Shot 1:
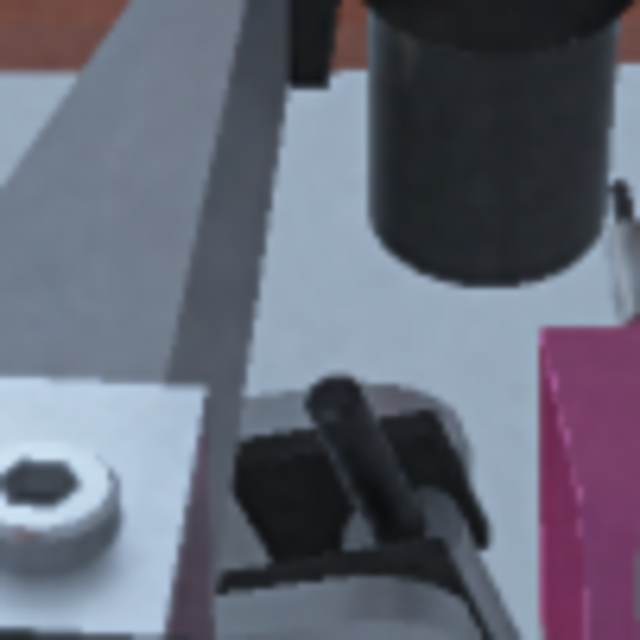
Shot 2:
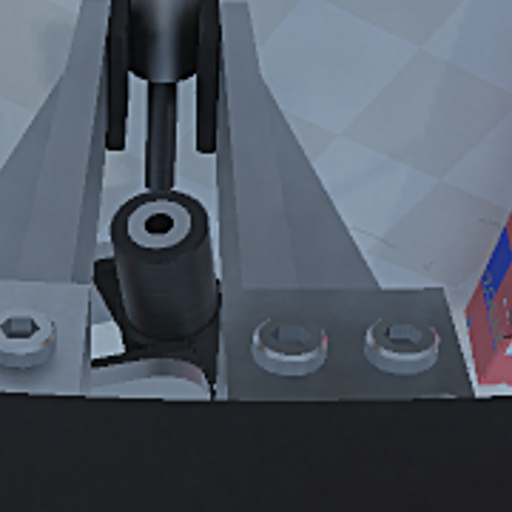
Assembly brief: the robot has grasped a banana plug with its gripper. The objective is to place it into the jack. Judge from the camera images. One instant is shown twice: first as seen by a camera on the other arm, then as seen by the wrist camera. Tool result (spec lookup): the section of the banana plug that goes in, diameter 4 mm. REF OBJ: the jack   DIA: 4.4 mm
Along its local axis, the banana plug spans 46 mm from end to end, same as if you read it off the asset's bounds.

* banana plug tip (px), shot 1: (330, 392)
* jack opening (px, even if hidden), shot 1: (486, 210)
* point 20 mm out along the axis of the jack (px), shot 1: (478, 430)
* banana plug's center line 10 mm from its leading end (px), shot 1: (371, 474)
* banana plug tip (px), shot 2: (159, 188)
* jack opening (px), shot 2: (159, 224)
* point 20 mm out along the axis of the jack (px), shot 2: (143, 130)
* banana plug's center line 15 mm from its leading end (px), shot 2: (162, 88)
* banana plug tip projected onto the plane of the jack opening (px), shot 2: (173, 274)
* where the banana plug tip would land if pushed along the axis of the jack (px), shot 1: (328, 188)
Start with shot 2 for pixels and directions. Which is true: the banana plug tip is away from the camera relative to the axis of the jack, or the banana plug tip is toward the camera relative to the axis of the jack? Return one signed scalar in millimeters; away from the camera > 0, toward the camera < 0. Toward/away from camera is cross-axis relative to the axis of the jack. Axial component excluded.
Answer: -10
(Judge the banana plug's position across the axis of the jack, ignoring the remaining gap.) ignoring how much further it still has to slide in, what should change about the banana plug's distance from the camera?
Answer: make it farther
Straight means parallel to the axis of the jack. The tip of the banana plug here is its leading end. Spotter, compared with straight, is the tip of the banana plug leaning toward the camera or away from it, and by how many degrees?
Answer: Toward the camera, 15°
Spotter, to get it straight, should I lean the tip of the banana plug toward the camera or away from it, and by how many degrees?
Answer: Away from the camera, 15°
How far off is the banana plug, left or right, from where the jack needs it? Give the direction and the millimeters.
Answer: 1 mm right
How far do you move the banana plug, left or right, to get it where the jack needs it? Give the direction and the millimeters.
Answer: 1 mm left
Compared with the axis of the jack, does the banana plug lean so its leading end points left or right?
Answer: left
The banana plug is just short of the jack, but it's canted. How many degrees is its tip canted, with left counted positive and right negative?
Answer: +9°
